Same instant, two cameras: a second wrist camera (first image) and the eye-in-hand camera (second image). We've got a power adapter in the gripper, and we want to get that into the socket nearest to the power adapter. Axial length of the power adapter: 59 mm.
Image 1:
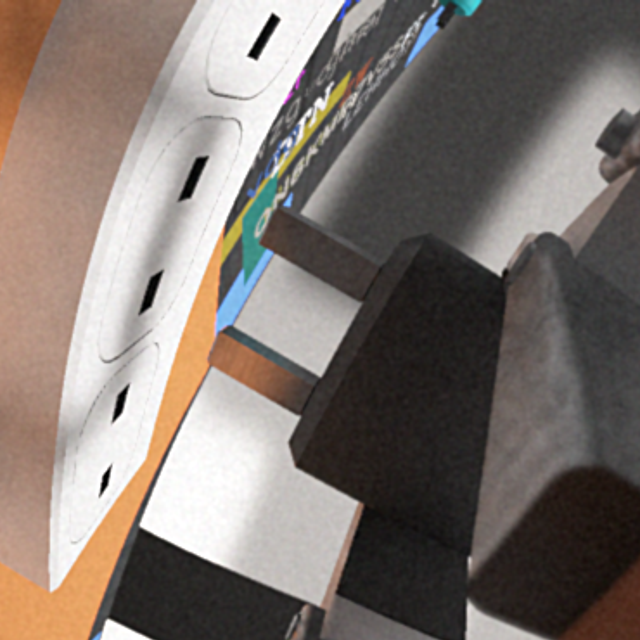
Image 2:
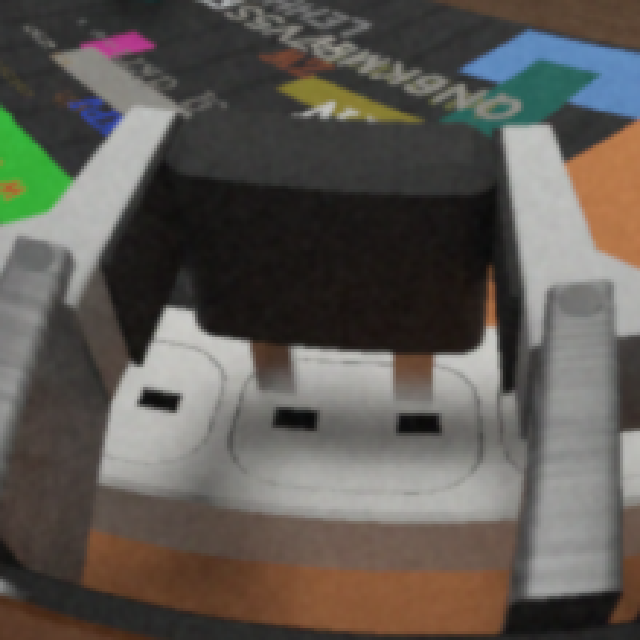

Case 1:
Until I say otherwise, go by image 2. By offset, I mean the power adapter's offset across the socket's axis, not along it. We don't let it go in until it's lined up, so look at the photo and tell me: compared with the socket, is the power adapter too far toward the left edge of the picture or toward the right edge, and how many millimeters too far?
Toward the left edge, 1.4 mm
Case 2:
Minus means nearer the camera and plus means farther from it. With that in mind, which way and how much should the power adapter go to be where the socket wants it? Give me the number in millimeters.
+6.0 mm
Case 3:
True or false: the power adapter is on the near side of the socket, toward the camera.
True
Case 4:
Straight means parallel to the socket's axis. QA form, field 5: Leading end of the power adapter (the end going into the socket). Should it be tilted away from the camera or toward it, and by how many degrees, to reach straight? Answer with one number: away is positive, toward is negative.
-5°
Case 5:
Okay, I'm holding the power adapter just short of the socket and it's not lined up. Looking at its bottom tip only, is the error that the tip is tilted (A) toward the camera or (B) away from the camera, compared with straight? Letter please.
B
